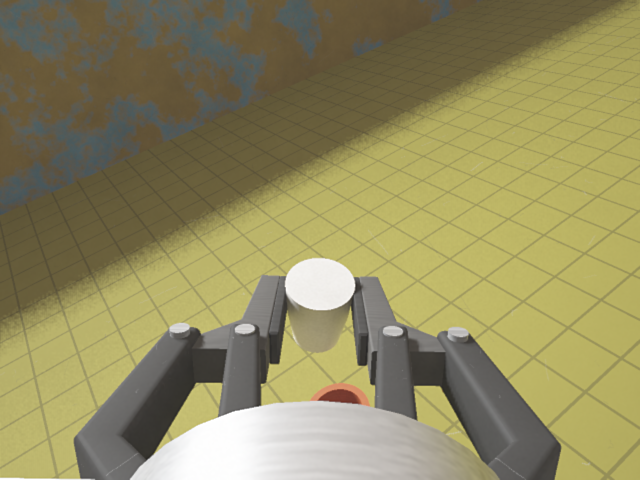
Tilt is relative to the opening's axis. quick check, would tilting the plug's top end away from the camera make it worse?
no
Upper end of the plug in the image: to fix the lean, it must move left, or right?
left
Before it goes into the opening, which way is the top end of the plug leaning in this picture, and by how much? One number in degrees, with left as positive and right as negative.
-13°
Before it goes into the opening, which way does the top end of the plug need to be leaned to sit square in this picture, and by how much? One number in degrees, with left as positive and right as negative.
13°
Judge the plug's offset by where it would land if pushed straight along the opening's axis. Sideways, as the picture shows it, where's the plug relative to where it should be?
Too far right
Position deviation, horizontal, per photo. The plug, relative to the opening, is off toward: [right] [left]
Right
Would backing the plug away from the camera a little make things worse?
No
